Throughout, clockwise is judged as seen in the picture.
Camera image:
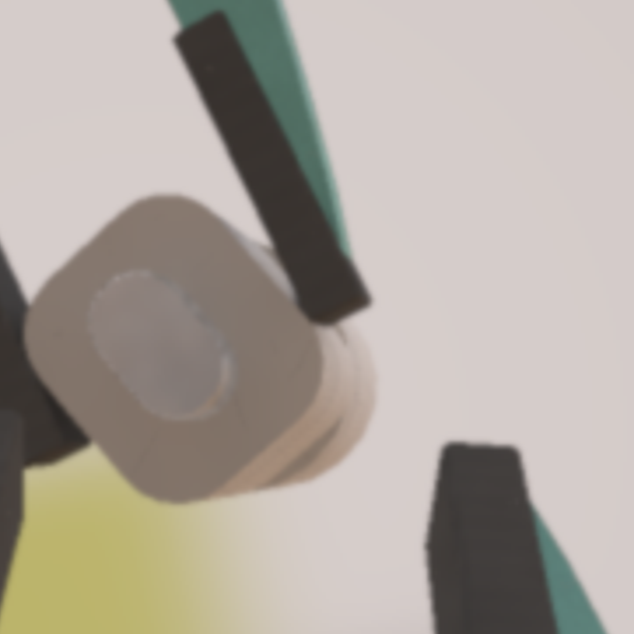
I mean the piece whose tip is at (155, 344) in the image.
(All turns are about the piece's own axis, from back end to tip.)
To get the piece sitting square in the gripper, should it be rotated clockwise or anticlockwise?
clockwise
